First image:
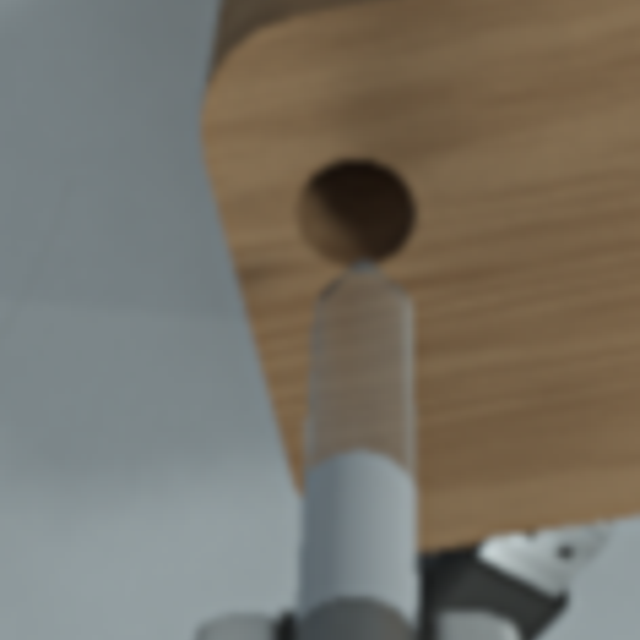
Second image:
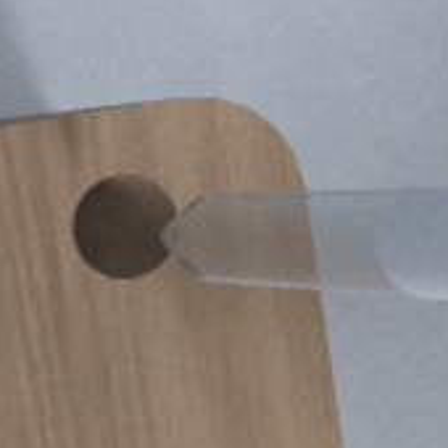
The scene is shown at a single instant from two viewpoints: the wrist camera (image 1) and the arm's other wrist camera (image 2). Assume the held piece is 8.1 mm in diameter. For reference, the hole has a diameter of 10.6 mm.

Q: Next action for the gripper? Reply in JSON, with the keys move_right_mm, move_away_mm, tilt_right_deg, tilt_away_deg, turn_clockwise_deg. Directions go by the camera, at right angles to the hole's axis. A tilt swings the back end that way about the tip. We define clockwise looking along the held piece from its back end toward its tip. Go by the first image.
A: {"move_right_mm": -0.8, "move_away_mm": -0.7, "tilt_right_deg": 0, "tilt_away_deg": 0, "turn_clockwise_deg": 0}
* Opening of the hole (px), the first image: [356, 213]
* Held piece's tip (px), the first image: [364, 271]
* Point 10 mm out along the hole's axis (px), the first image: [354, 271]
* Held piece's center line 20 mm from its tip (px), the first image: [361, 404]
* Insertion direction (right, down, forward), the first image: [0.00, -0.65, 0.76]
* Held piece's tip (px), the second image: [170, 235]
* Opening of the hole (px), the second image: [125, 226]
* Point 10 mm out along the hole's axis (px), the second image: [186, 227]
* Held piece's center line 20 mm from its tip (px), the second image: [317, 239]
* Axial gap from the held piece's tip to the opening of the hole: 9 mm
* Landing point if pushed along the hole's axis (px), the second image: [118, 234]
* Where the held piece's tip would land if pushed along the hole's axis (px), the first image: [365, 221]

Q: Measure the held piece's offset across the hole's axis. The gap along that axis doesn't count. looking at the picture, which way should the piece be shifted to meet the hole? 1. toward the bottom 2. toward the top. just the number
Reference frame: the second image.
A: 2

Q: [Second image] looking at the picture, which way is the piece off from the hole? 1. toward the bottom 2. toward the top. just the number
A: 1
